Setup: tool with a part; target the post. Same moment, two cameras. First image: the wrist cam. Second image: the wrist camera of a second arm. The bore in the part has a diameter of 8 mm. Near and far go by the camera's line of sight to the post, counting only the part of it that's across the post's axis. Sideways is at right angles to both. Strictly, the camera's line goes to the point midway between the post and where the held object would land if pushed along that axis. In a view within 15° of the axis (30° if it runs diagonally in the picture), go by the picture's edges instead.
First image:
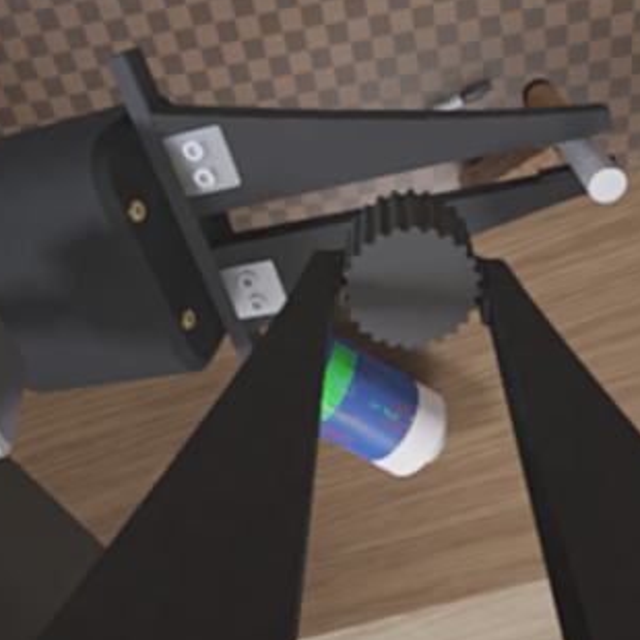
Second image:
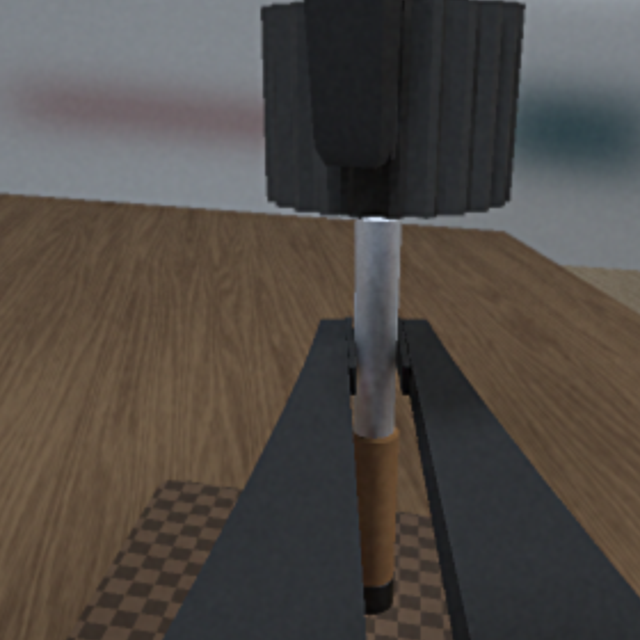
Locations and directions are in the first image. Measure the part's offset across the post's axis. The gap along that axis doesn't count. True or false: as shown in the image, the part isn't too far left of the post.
False
